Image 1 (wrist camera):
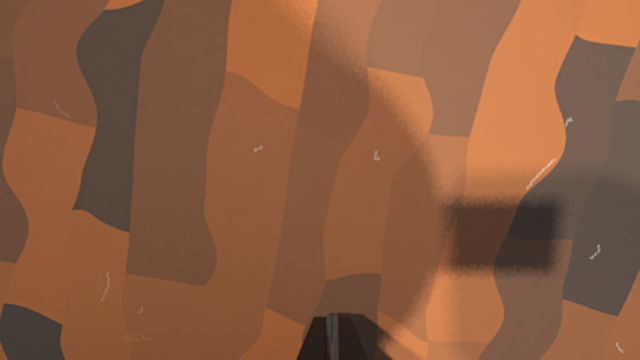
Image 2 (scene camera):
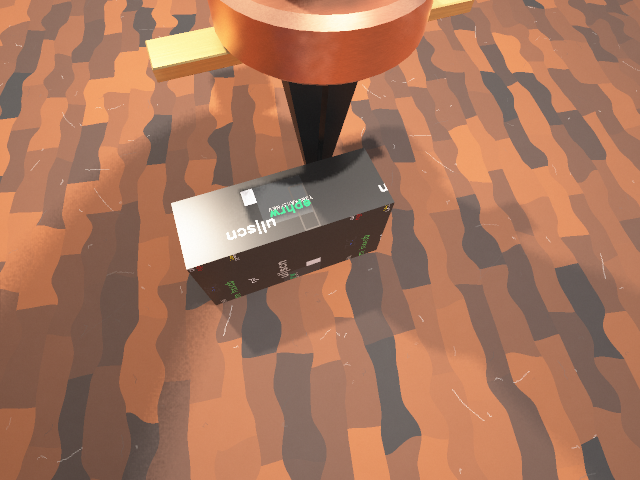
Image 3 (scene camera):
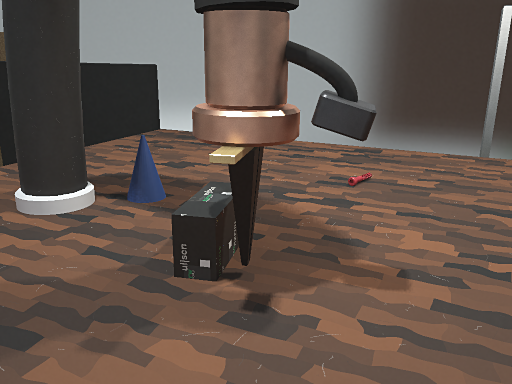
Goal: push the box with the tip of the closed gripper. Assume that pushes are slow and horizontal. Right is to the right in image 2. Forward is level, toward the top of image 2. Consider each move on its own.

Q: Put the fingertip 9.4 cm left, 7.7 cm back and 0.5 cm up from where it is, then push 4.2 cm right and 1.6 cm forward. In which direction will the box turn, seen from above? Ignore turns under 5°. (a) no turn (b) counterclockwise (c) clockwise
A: a

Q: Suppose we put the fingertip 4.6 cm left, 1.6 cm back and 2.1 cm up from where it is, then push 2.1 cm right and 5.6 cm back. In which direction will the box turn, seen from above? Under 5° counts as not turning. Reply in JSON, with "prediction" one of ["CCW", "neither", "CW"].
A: {"prediction": "CCW"}

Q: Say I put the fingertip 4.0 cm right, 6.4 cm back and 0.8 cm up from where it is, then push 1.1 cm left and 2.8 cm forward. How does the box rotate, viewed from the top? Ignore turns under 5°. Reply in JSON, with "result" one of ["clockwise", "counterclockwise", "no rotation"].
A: {"result": "counterclockwise"}

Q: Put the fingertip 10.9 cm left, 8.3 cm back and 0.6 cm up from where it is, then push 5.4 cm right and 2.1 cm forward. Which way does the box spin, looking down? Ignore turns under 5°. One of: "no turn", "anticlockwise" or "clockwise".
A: no turn

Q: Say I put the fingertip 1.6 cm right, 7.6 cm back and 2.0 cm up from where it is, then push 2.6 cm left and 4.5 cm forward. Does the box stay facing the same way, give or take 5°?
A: No.

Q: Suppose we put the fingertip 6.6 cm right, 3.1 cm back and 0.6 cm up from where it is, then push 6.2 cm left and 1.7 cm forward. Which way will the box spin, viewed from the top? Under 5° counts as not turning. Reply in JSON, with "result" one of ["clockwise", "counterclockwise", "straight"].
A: {"result": "counterclockwise"}

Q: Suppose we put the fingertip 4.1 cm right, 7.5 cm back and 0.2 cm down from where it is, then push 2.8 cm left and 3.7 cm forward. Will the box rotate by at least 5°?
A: Yes.

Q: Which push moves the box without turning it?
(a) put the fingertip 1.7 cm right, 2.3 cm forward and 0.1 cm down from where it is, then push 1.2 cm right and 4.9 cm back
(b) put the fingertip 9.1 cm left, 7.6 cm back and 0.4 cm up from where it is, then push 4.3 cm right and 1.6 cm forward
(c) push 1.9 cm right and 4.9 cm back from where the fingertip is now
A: (b)
